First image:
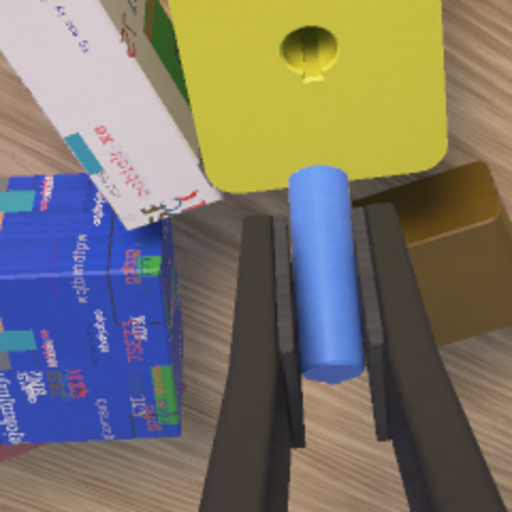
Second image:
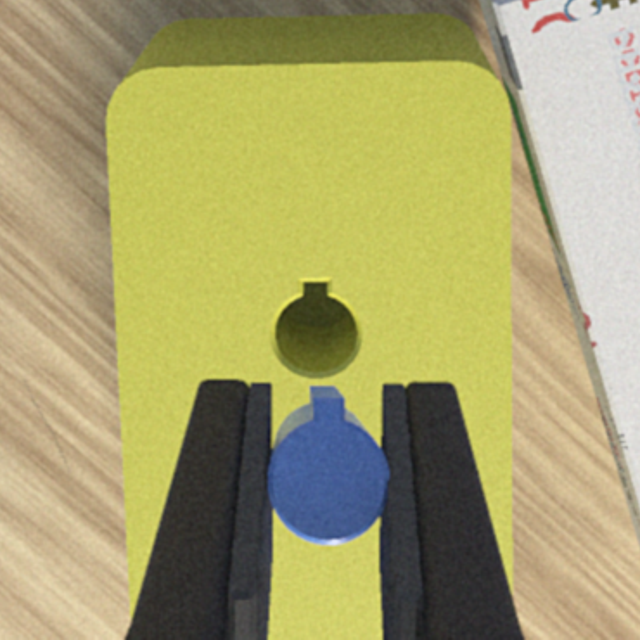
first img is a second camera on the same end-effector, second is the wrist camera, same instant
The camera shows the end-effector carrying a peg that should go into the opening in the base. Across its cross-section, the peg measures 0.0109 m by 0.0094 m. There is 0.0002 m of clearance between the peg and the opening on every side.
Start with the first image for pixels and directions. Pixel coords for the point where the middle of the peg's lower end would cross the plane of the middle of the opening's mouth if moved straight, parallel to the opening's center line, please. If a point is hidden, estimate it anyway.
[304, 54]
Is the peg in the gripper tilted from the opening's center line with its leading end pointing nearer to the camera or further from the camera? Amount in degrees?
21° nearer
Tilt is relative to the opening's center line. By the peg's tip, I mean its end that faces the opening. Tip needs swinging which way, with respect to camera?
Away from the camera.
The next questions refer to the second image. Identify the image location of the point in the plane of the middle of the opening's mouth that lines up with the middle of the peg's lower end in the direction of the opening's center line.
[324, 329]
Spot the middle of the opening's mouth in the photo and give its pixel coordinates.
[316, 334]
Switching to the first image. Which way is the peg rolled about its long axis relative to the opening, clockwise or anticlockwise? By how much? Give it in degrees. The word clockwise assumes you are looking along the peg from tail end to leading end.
2° clockwise
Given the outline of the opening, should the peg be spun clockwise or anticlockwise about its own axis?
Anticlockwise
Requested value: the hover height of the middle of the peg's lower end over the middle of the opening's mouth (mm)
32.2
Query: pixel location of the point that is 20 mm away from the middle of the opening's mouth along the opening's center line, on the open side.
[318, 123]
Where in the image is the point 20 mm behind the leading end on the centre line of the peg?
[327, 300]
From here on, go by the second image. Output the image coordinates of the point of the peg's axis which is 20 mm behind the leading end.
[325, 469]
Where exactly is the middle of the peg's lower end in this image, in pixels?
[321, 451]
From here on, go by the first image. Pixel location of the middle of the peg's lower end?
[318, 177]
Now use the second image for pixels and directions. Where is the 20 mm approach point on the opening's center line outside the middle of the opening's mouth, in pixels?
[313, 405]
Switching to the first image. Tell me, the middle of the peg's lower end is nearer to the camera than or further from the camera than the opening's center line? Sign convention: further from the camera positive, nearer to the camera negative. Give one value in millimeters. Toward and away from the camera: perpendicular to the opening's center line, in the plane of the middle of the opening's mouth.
0.7
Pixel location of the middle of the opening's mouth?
[309, 50]
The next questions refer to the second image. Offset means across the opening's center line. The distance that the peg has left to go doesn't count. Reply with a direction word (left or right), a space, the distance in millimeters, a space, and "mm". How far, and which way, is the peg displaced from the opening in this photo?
right 1.0 mm
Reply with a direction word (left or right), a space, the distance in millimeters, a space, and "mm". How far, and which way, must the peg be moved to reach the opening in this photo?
left 1.0 mm
